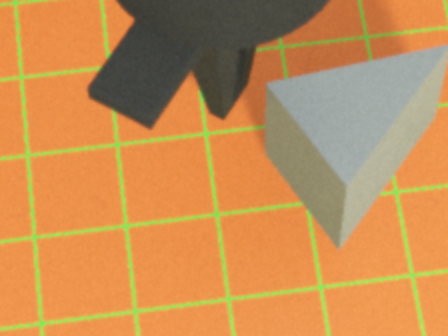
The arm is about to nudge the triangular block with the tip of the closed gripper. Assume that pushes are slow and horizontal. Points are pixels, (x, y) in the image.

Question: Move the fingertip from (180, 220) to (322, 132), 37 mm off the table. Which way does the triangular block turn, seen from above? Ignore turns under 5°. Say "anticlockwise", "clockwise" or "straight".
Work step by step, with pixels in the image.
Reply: In the image, it goes mostly right.
The center of mass is at (350, 139). Projected to the push's height, it's at (354, 112).
The push's line passes through the center of mass.
Pushing right, through the center of mass, slides it with almost no turn.
Answer: straight
